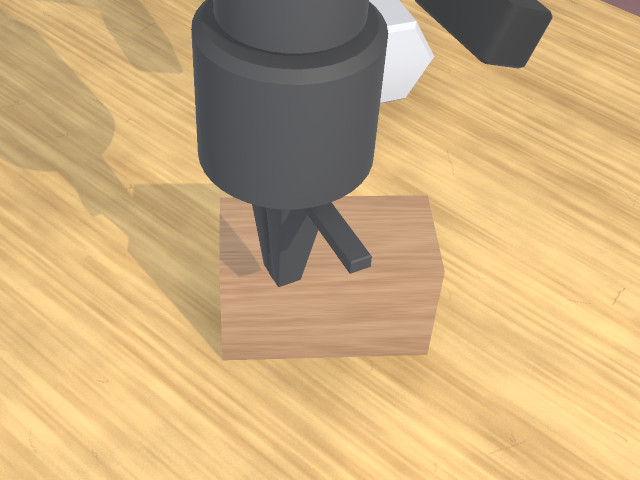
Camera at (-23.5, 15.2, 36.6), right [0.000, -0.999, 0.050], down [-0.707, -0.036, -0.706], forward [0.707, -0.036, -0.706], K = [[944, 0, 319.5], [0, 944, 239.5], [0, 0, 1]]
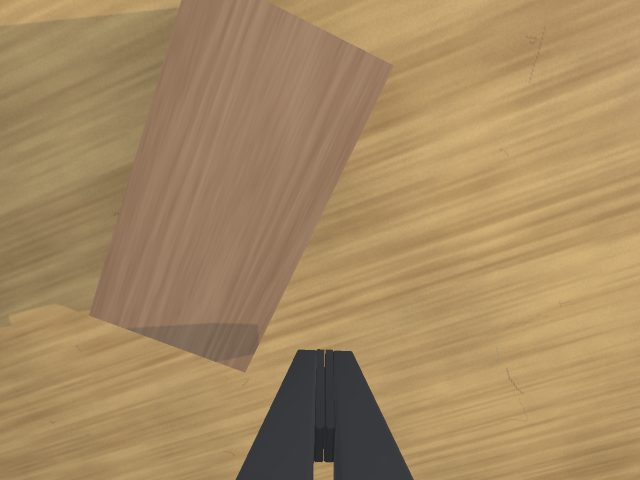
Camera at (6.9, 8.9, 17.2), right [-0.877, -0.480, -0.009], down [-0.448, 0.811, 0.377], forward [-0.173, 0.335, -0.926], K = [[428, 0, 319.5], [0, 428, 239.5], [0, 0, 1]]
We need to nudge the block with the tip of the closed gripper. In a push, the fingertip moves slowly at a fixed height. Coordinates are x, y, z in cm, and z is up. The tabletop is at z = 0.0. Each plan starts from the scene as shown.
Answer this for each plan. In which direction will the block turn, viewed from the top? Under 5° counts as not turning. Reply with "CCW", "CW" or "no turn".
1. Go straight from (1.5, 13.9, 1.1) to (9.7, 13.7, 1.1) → CW
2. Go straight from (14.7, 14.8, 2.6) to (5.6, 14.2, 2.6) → CCW
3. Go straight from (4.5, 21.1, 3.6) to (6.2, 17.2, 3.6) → no turn
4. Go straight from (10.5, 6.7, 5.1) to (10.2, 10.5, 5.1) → CCW
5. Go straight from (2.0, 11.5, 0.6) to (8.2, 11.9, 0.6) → CCW
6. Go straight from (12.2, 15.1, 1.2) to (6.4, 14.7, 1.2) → CCW
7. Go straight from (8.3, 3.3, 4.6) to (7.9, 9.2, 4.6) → no turn
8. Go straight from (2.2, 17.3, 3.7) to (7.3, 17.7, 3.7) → CW
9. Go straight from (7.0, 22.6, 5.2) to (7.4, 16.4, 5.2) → no turn
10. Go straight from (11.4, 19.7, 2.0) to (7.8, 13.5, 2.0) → CCW
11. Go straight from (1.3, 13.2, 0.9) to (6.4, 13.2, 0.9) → no turn
